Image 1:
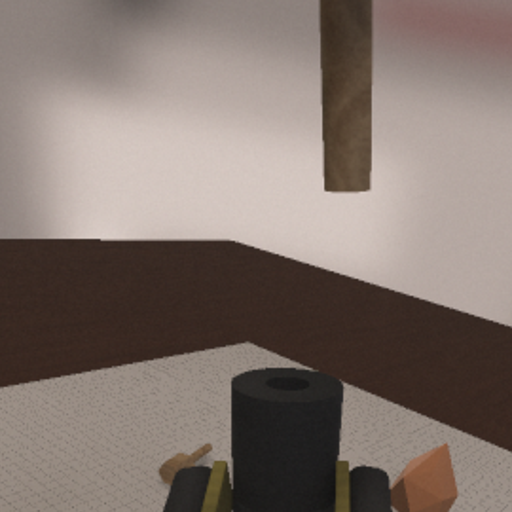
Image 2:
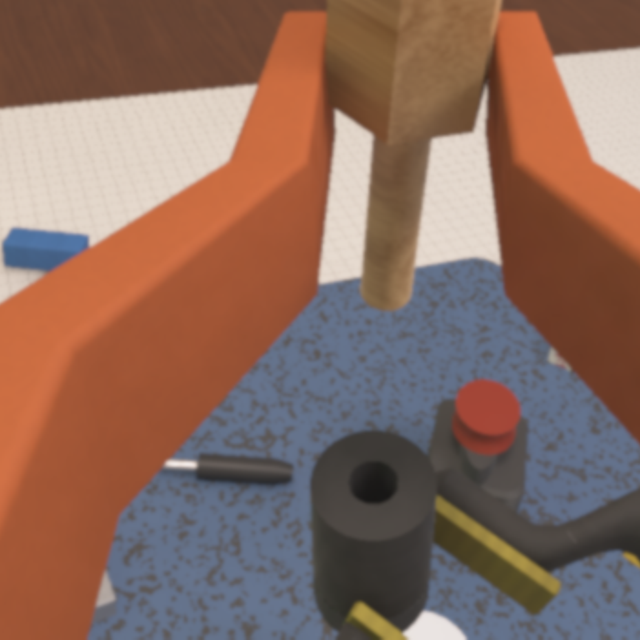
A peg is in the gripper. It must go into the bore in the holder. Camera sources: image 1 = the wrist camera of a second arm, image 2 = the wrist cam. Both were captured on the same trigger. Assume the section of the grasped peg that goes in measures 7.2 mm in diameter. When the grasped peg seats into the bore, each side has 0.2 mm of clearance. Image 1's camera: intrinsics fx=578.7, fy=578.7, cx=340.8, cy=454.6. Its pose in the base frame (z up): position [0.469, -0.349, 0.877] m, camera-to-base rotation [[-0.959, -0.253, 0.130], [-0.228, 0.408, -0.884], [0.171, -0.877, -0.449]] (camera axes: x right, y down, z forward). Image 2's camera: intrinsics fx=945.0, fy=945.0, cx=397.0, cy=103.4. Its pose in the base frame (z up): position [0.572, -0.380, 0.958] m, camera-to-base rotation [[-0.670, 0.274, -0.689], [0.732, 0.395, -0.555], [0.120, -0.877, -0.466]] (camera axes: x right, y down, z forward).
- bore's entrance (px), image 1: [287, 383]
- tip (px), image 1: [347, 189]
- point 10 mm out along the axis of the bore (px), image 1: [289, 324]
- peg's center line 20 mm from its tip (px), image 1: [346, 28]
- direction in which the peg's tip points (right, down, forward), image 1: [0.01, 0.86, 0.51]
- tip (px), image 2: [385, 290]
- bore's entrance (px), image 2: [373, 482]
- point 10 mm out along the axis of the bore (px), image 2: [374, 437]
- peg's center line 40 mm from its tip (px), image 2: [410, 60]
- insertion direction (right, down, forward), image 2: [-0.03, 0.85, 0.53]
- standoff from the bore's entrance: 30.4 mm
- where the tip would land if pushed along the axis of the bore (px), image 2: [381, 435]
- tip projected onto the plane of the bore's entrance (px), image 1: [335, 380]
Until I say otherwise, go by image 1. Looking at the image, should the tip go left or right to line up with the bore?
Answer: left
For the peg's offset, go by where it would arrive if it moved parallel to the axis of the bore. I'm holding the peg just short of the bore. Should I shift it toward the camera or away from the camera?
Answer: I should shift it toward the camera.
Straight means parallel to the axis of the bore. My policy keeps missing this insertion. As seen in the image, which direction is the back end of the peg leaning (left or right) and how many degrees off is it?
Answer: Left, 5 degrees
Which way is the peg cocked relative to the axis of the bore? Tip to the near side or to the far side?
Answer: far side
